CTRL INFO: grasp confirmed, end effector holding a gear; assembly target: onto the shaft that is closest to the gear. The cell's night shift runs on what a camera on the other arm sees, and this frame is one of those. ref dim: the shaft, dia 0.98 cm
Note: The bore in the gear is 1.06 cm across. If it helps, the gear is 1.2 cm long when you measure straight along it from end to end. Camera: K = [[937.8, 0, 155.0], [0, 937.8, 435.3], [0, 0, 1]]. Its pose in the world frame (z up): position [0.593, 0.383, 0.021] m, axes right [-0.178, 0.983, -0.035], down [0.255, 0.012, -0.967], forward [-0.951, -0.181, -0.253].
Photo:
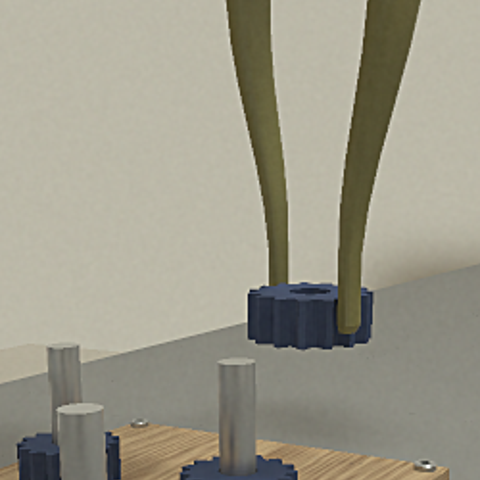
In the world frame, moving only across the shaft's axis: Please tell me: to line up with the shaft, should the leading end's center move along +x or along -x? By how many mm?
Hard to tell from this view: somewhere between 4.0 mm -x and 6.0 mm +x. I'd look again from closer, or from another side.
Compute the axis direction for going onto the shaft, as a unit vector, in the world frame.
[0.00, 0.00, -1.00]
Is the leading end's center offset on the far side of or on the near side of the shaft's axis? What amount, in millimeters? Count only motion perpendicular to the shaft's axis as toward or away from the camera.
Can't tell exactly from this view: somewhere between 2.0 mm to the near side and 10.0 mm to the far side. A closer look or another angle would help.
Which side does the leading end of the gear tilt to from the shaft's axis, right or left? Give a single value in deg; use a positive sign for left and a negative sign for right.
+1
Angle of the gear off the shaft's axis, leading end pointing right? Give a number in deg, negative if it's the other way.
-1
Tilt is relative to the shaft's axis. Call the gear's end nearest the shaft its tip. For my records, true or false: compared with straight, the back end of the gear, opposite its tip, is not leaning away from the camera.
True
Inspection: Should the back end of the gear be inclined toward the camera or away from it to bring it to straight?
The back end should be inclined 2° away from the camera.
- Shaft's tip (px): [236, 361]
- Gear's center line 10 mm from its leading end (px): [309, 298]
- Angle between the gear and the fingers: 3 degrees
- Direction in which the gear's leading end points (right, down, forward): [0.02, 0.96, 0.29]
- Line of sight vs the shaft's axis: 80 degrees
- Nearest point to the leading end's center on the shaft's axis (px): [236, 340]
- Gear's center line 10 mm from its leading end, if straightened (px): [309, 298]
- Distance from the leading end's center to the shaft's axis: 18.6 mm
